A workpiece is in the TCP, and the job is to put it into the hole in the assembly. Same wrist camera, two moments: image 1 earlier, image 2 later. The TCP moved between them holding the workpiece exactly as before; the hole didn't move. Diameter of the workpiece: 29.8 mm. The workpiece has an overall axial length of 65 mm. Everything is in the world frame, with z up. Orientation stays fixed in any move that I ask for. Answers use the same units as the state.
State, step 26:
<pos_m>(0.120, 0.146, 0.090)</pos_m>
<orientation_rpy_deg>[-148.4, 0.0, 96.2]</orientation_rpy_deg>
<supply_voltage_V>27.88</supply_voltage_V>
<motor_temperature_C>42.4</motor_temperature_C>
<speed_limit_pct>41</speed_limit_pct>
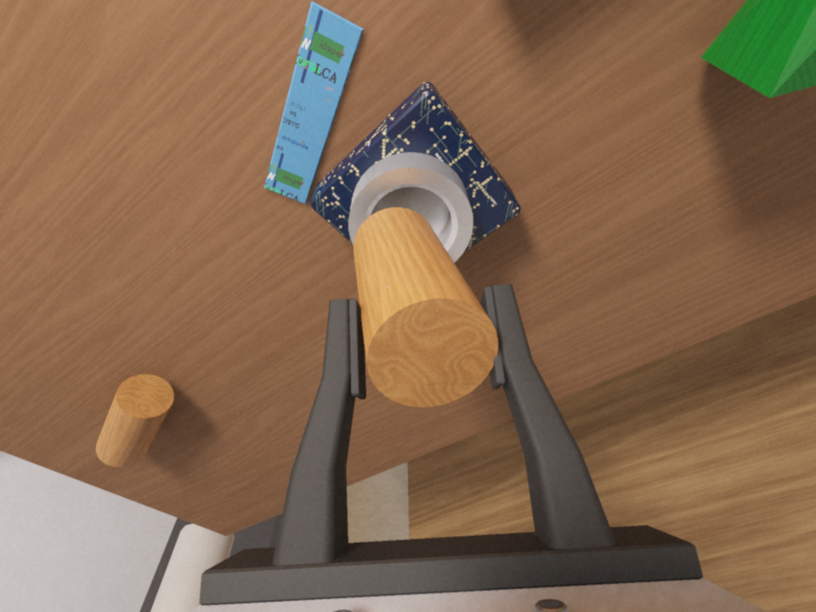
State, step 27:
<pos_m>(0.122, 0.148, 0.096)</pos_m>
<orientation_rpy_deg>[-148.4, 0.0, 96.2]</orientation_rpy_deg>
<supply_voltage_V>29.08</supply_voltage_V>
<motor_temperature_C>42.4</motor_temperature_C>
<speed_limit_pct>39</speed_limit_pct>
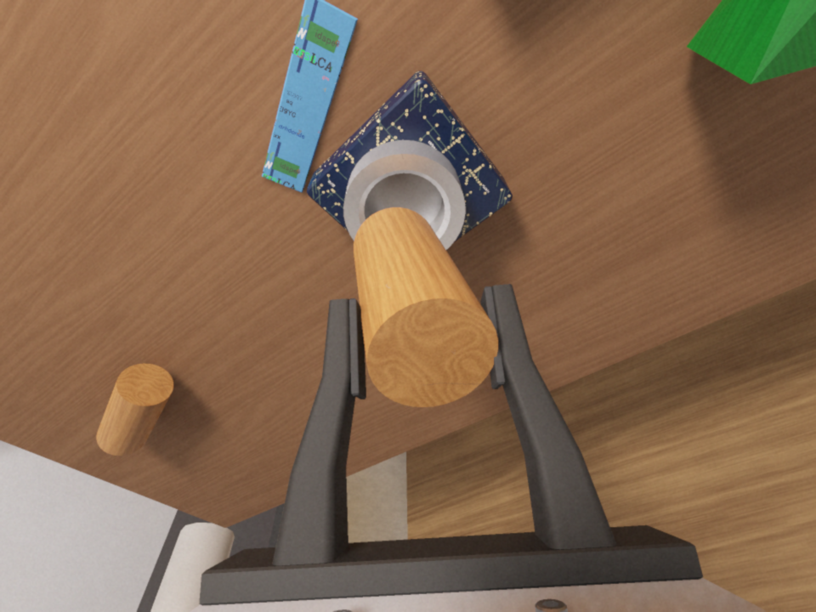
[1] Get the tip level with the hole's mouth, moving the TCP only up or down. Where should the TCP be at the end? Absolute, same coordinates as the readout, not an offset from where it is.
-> (0.122, 0.148, 0.076)

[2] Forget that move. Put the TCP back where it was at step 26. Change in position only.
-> (-0.002, -0.002, -0.006)

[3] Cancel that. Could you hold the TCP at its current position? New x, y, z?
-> (0.122, 0.148, 0.096)
